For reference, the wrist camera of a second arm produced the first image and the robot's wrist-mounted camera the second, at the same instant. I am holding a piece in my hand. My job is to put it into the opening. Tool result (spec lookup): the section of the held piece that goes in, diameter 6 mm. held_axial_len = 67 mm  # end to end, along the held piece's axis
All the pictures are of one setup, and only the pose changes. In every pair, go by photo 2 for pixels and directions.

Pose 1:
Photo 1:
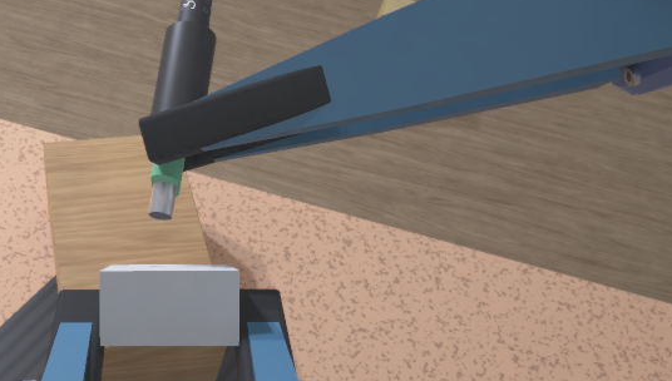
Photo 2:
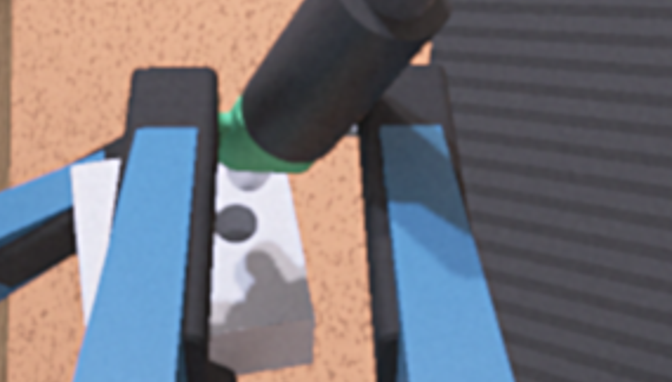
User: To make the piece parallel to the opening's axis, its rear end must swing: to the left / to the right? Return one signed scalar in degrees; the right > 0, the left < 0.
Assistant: -18

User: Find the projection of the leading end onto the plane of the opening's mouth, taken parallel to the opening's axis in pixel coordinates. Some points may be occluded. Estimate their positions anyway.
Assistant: (247, 216)

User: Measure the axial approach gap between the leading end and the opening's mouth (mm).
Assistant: 12.2 mm

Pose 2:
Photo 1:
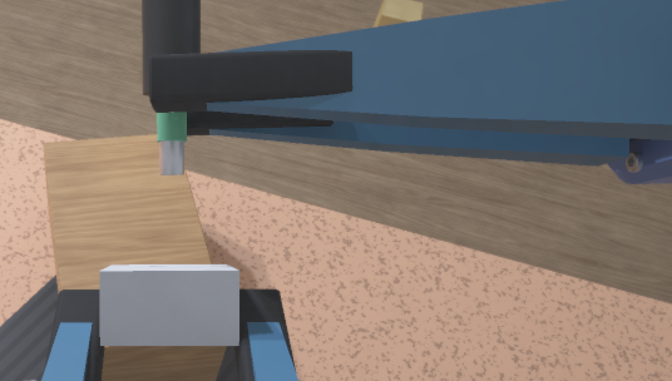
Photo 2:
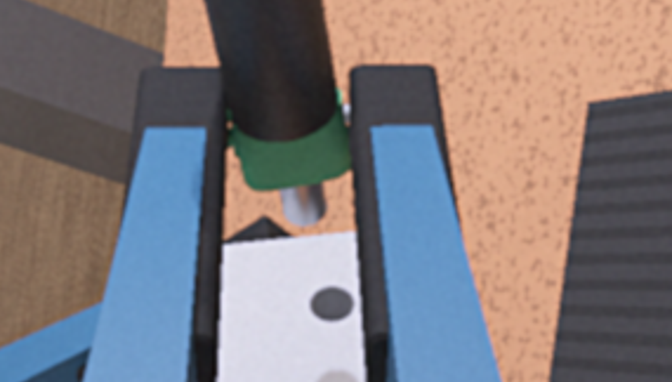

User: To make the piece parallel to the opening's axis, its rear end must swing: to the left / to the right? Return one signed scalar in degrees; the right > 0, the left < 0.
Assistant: 5

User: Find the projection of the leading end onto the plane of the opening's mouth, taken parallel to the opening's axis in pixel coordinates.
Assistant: (314, 316)

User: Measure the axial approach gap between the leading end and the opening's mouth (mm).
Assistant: 21.8 mm

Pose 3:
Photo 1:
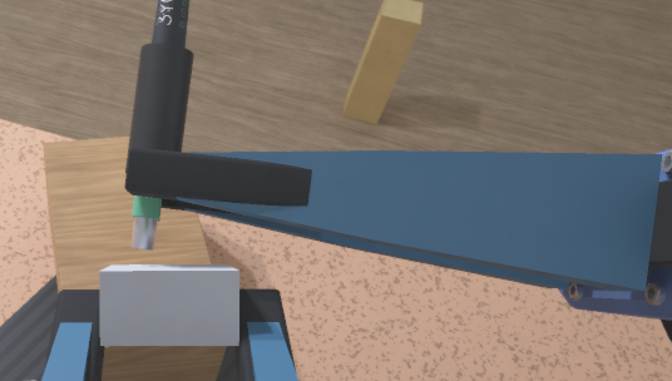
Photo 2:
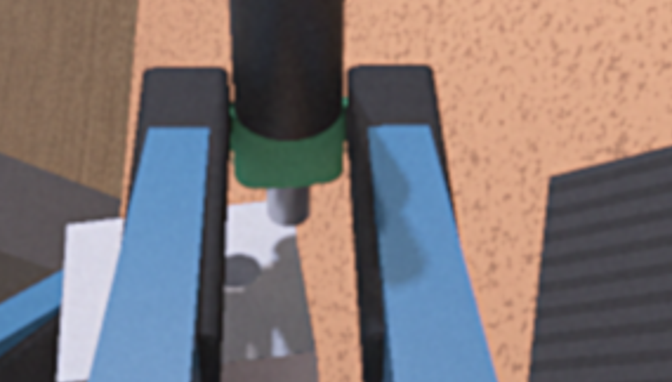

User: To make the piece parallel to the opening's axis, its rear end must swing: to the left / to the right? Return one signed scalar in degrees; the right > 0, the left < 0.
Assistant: -3

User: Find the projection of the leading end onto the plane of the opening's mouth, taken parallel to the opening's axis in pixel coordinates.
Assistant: (291, 235)

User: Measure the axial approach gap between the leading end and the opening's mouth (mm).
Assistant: 4.0 mm

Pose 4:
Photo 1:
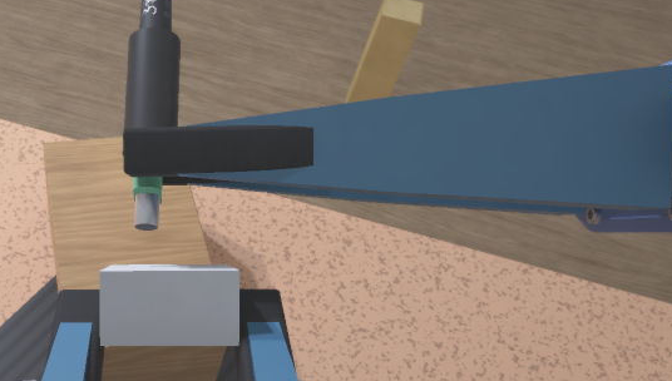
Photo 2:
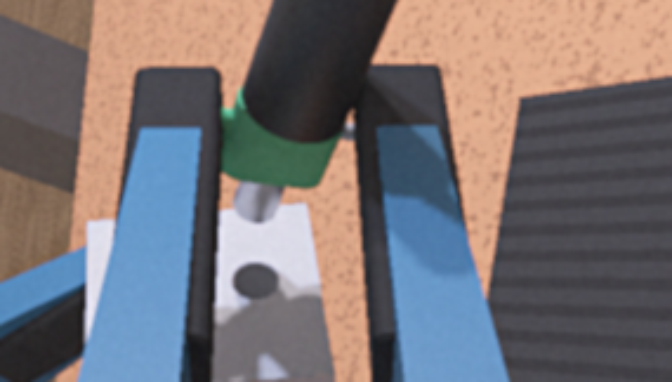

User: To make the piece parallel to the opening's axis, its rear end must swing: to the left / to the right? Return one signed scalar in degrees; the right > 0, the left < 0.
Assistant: -17

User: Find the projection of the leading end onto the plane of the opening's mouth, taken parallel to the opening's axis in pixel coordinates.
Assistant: (255, 256)

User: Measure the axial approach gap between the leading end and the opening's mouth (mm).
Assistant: 9.5 mm
